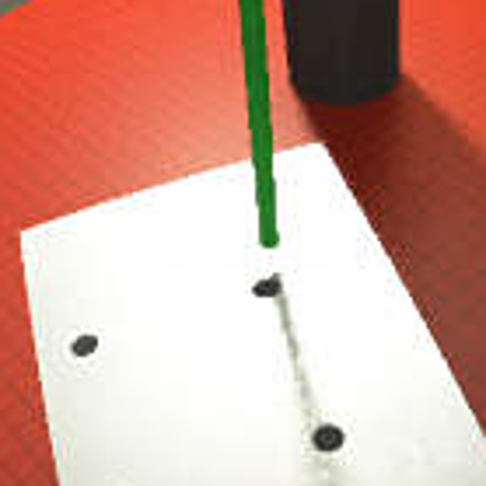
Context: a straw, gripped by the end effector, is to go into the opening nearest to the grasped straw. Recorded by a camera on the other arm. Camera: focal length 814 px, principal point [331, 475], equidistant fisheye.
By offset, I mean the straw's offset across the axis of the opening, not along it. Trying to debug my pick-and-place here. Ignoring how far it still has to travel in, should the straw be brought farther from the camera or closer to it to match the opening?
Closer
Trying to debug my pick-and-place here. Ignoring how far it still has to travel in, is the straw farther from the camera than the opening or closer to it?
Farther
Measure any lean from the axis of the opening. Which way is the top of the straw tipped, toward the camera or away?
away
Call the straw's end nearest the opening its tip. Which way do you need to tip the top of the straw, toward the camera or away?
toward
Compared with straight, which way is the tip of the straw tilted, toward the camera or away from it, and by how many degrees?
Toward the camera, 2°
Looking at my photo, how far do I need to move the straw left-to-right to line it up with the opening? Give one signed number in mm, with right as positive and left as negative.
-2.9 mm
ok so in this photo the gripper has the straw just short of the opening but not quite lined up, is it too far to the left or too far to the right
too far to the right
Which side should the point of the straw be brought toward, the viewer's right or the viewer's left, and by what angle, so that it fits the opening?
The viewer's right, 3°
